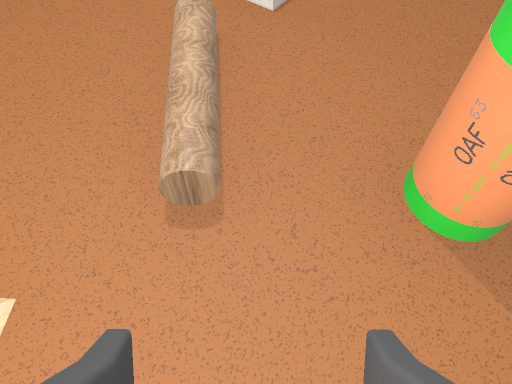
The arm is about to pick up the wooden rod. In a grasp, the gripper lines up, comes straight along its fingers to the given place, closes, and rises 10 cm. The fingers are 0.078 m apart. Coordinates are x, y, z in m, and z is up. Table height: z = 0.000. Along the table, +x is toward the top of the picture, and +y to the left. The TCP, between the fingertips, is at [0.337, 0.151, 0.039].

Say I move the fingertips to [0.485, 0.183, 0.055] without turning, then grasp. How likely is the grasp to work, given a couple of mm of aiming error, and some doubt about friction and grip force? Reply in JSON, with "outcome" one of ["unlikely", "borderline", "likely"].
{"outcome": "unlikely"}
